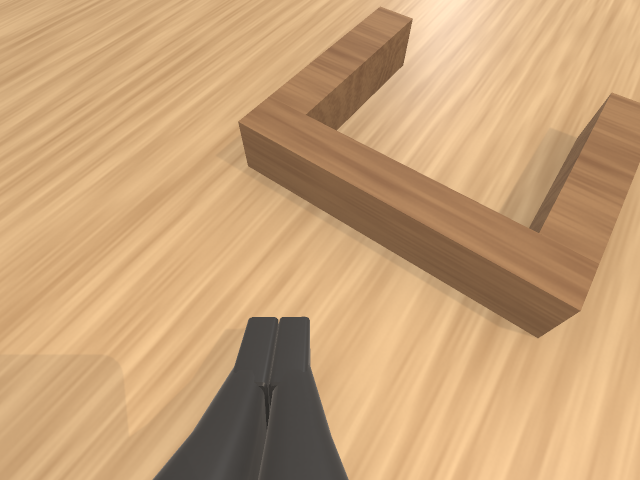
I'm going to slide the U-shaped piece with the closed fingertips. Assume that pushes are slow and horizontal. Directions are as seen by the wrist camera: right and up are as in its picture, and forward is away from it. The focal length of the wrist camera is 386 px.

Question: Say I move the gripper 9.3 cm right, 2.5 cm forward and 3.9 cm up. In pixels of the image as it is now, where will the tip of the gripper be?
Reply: (564, 206)

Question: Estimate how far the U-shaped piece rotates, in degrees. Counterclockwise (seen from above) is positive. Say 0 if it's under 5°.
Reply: 29
